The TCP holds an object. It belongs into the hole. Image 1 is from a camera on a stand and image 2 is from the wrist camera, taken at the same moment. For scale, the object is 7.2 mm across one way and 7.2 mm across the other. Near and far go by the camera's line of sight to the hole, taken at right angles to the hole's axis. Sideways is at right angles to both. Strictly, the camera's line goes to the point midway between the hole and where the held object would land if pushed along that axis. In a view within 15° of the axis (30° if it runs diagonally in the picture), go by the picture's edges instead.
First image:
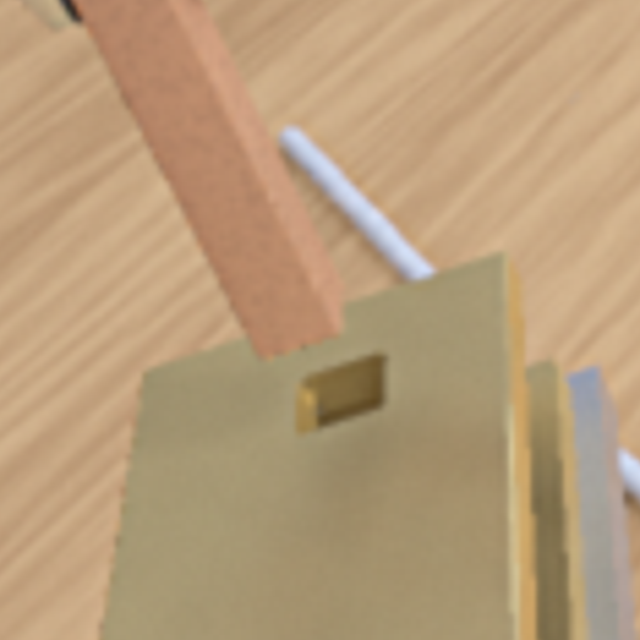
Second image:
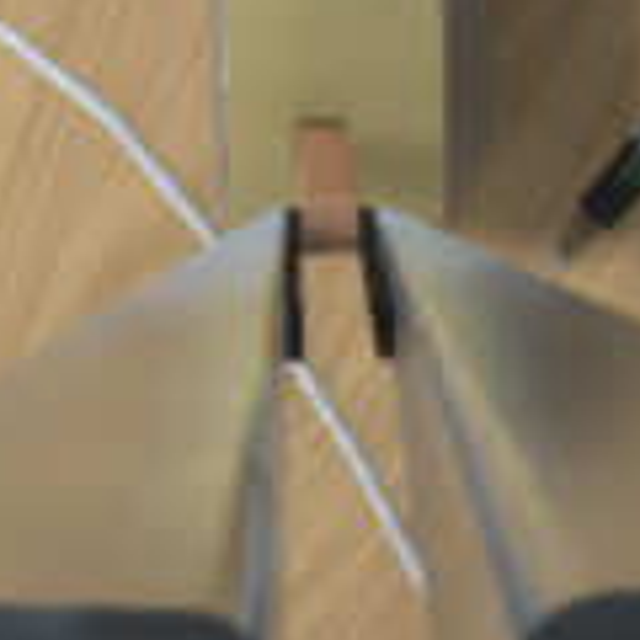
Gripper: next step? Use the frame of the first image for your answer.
Move the object 1.1 mm away from the viewer. Then push it straight in.
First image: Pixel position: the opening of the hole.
(341, 393)
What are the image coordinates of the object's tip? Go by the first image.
(303, 325)
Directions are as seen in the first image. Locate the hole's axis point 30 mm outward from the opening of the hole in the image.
(195, 104)
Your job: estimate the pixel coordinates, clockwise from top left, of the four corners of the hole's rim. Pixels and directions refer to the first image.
(298, 378), (387, 349), (385, 407), (293, 437)
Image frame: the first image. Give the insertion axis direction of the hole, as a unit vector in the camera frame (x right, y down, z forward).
[0.33, 0.83, 0.45]
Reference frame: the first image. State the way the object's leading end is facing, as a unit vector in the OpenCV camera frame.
[0.33, 0.83, 0.45]
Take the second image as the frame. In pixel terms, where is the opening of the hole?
(322, 144)
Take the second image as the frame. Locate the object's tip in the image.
(322, 149)
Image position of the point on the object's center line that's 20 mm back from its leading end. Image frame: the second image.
(326, 184)
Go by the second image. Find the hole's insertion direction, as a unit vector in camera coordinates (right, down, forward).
[0.04, -0.25, 0.97]
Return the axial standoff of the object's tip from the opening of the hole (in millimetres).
8.2 mm
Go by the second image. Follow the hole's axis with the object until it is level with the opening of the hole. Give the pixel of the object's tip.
(321, 137)
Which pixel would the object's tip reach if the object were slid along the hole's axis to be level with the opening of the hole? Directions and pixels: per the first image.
(341, 400)
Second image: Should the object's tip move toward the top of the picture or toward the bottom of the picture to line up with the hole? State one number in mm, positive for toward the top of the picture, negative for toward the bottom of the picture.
-1.1
